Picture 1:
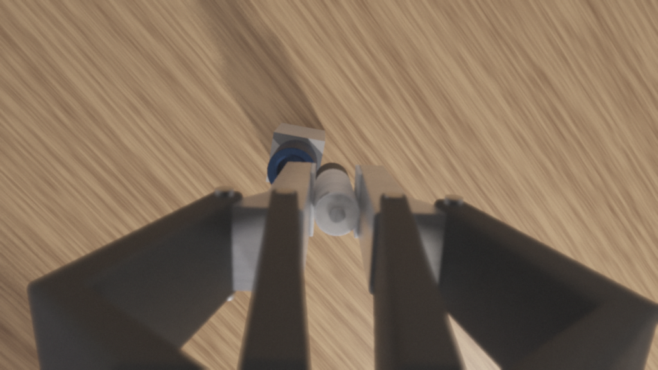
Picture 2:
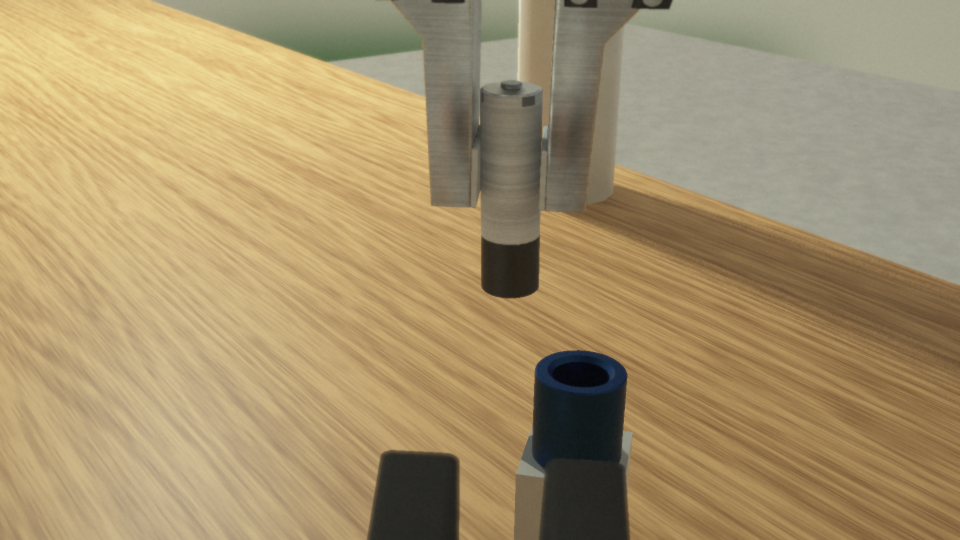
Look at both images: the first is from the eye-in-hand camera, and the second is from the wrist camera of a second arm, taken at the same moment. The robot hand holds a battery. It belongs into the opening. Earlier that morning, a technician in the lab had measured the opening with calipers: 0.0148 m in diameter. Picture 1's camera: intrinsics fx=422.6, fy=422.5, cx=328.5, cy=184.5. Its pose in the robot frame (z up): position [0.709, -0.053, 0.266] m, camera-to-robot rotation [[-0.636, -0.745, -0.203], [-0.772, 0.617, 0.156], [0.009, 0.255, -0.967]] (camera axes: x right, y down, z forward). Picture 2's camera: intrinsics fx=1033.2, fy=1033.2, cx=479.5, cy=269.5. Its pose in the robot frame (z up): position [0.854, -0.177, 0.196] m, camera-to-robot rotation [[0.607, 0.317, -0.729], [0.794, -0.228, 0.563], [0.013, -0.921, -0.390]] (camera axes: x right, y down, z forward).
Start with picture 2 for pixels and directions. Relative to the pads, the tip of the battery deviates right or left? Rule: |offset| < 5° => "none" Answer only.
none
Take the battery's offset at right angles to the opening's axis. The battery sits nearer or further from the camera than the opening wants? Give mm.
Nearer, 3.5 mm.
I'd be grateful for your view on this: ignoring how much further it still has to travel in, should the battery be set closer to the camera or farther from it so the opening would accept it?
farther
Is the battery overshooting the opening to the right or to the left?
left
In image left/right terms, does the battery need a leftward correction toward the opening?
No
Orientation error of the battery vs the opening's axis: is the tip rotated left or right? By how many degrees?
Right, 1°
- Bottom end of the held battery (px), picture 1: [331, 178]
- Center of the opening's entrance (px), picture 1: [291, 172]
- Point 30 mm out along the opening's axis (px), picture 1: [286, 188]
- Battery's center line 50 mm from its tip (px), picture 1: [337, 214]
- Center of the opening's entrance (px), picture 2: [581, 370]
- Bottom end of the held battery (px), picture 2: [510, 287]
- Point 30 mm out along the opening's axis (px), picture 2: [587, 263]
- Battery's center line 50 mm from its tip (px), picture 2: [511, 88]
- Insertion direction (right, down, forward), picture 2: [-0.01, 0.92, 0.39]
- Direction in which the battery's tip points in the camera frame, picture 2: [0.01, 0.91, 0.41]
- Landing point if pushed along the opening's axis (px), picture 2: [507, 373]
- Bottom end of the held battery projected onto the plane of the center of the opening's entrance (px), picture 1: [330, 166]
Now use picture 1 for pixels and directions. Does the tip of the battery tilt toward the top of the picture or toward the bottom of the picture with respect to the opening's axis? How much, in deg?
Down, 1°
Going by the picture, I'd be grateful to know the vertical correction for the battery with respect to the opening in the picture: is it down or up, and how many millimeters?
Down, 2.8 mm
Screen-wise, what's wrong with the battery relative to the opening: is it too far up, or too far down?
It's too far up on the screen.
